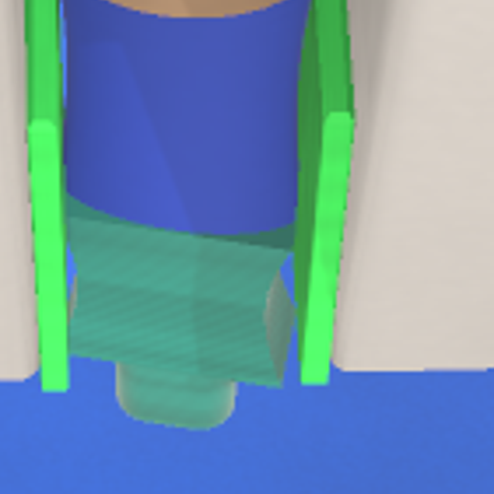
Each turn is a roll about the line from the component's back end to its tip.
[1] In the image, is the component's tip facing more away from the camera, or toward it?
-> away
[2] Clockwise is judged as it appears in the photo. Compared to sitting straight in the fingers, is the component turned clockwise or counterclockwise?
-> clockwise
